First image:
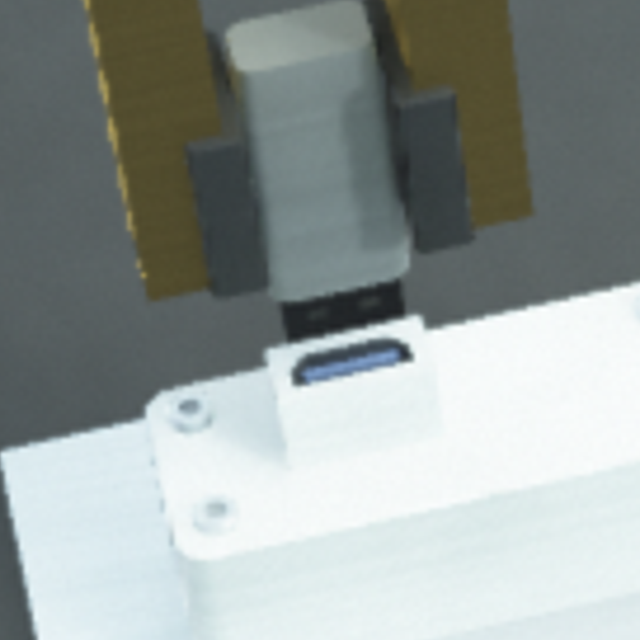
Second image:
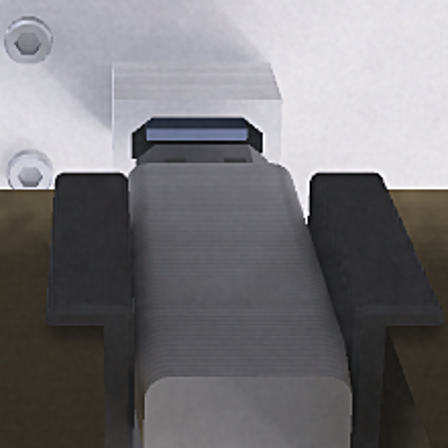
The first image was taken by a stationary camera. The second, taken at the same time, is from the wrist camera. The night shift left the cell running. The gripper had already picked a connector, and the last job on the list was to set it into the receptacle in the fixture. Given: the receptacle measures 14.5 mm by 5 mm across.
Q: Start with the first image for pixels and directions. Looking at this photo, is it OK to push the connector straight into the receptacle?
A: Yes. It's lined up and straight, so push it straight in.
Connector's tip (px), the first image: (343, 320)
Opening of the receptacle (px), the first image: (350, 359)
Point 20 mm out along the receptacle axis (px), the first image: (330, 239)
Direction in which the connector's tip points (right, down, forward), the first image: [0.10, 0.74, 0.66]
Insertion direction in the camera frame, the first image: [0.10, 0.74, 0.66]
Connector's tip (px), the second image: (201, 162)
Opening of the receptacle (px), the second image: (197, 138)
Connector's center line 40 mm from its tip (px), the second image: (240, 384)
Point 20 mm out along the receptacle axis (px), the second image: (211, 224)
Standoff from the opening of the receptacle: 6.5 mm
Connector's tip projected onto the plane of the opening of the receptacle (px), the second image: (197, 137)
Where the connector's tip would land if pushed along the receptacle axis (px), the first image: (349, 359)
